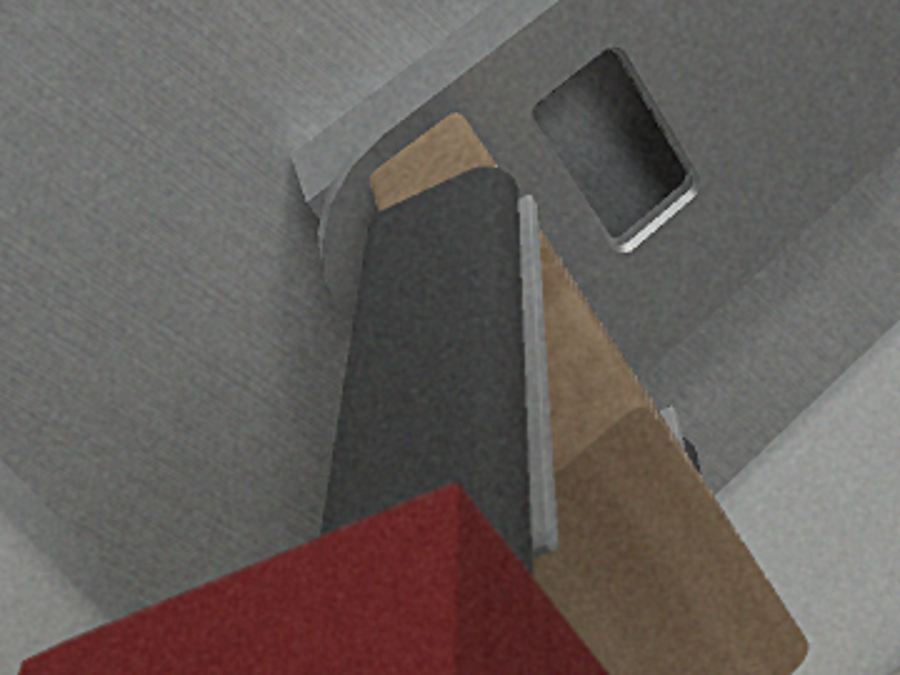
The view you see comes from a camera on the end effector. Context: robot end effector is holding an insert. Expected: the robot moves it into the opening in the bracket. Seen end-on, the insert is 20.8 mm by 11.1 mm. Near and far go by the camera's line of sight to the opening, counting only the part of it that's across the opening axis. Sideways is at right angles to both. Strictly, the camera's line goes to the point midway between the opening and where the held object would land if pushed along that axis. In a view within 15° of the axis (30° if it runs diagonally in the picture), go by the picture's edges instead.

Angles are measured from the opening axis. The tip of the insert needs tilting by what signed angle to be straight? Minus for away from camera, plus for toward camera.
+6°

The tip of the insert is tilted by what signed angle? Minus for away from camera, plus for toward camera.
-6°

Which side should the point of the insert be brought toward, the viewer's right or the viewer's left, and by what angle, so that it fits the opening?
The viewer's left, 2°

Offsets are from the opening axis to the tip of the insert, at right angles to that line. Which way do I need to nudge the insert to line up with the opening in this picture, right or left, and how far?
Right, 16.7 mm

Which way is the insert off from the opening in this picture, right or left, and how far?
Left, 16.7 mm

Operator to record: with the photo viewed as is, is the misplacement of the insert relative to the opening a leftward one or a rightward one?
Leftward
